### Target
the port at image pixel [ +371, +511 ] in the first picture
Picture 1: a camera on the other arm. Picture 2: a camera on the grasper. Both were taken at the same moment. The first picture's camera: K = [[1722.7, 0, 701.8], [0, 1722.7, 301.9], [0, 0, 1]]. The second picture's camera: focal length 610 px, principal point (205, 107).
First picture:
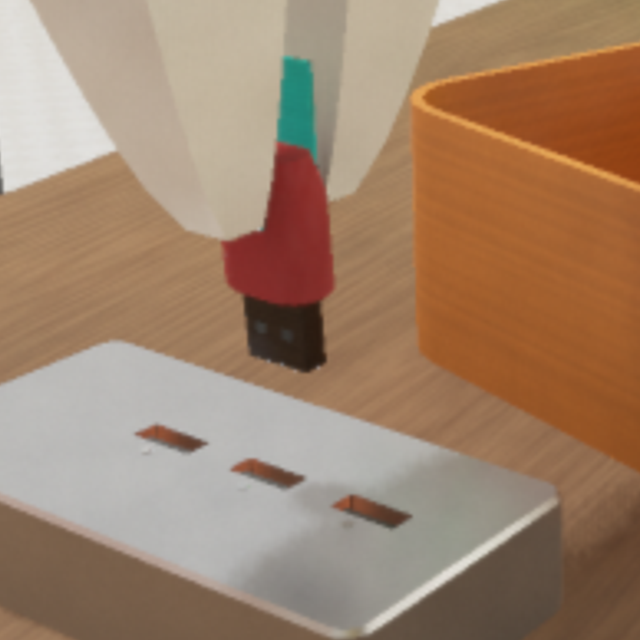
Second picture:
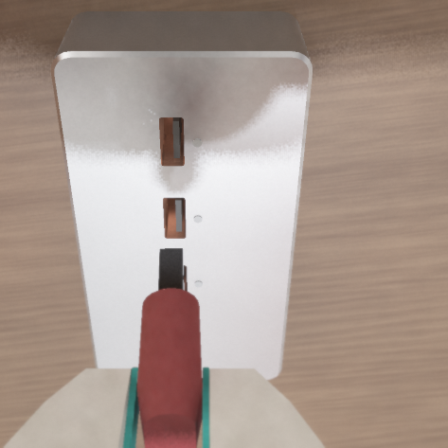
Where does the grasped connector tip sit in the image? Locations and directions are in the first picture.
(287, 360)
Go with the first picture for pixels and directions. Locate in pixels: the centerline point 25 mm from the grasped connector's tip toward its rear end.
(272, 206)
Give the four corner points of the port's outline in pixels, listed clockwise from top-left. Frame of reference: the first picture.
(329, 506), (351, 493), (414, 515), (392, 529)
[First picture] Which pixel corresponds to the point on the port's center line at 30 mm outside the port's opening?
(364, 331)
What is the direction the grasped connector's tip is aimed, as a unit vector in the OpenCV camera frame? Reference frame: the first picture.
[-0.01, 0.91, 0.40]
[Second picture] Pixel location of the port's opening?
(172, 142)
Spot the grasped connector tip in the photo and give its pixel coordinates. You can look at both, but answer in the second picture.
(172, 269)
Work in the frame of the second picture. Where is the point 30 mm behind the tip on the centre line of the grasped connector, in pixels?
(170, 416)
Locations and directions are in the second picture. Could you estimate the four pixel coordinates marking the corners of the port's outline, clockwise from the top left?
(158, 117), (183, 117), (184, 166), (161, 166)
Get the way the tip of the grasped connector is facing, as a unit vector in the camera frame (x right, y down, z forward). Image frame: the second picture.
[-0.04, -0.53, 0.85]
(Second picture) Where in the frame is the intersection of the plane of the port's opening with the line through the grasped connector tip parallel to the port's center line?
(176, 197)
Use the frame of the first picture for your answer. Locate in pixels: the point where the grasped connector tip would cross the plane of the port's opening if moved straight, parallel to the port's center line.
(295, 486)
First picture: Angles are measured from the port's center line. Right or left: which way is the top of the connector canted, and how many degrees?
Left, 2 degrees
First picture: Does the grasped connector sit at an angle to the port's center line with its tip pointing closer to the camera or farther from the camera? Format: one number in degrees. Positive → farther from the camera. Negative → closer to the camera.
1
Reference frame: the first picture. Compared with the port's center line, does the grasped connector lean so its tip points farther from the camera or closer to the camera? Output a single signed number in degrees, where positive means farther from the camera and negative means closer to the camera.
1
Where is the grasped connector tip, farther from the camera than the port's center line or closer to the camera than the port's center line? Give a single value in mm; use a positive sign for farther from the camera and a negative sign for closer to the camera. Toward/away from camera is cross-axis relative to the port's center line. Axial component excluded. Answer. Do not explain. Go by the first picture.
10.0
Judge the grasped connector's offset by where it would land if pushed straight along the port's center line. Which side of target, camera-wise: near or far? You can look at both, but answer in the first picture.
Far.
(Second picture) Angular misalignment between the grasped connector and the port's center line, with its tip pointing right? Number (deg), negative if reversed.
-2
